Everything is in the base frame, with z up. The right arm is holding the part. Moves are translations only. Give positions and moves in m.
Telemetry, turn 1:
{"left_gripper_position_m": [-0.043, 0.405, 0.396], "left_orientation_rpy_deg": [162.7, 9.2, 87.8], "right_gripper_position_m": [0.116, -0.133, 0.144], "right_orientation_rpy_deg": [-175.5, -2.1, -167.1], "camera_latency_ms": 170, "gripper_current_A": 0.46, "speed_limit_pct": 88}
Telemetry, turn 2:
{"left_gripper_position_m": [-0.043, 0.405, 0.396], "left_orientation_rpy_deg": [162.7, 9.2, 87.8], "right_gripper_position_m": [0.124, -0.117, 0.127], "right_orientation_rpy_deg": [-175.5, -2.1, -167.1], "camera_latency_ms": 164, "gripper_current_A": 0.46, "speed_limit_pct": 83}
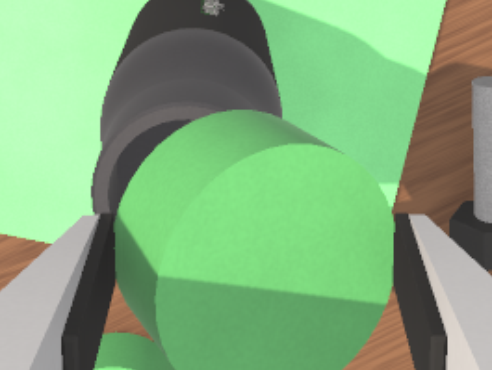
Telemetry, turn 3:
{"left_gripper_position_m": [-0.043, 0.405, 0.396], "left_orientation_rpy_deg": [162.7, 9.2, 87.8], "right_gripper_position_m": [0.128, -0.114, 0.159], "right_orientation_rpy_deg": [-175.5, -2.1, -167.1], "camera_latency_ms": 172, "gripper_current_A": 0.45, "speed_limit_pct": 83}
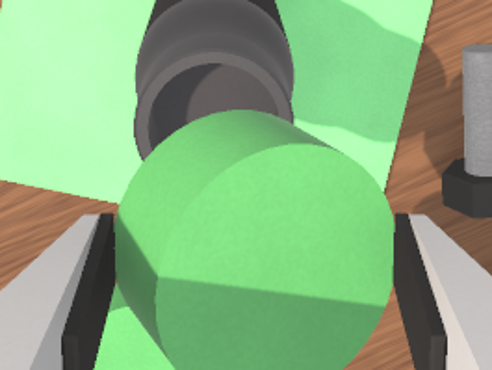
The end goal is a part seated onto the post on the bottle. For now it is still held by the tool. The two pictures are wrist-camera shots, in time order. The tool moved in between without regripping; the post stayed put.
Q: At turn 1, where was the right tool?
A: [0.116, -0.133, 0.144]

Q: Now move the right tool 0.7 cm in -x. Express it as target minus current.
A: [-0.007, 0.000, 0.000]

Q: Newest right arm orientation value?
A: [-175.5, -2.1, -167.1]
